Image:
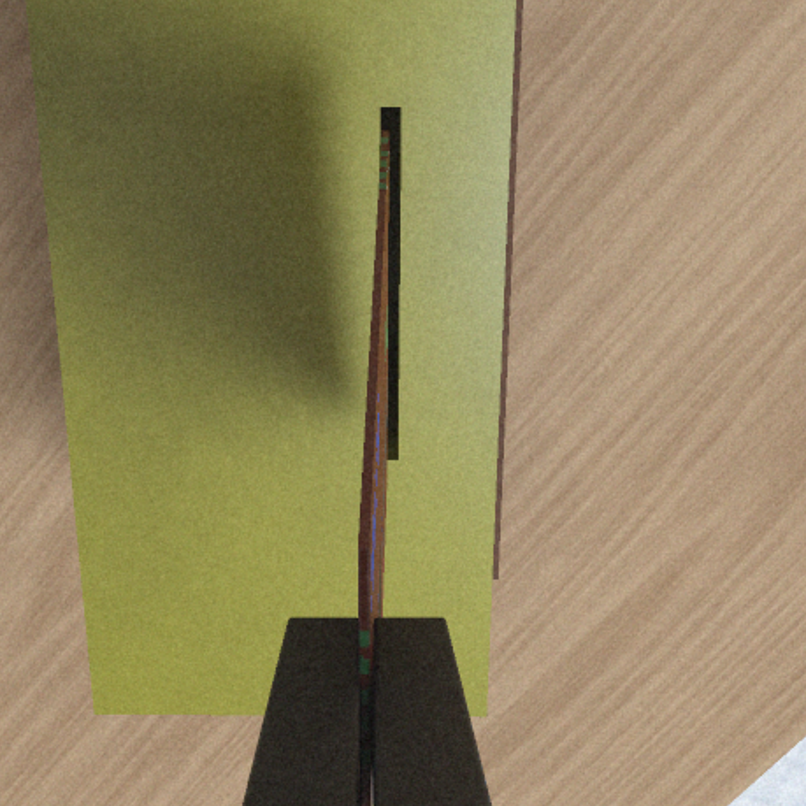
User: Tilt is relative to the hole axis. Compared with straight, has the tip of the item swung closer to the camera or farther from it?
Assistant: closer
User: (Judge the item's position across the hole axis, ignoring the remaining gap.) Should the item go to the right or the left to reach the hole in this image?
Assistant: The right
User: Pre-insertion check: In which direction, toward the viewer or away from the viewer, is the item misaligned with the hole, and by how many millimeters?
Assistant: Toward the viewer, 3.1 mm
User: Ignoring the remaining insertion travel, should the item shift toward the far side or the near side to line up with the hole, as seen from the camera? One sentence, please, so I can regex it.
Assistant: It should shift toward the far side.
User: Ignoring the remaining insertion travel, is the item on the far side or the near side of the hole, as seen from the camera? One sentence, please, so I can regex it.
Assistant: It is on the near side.
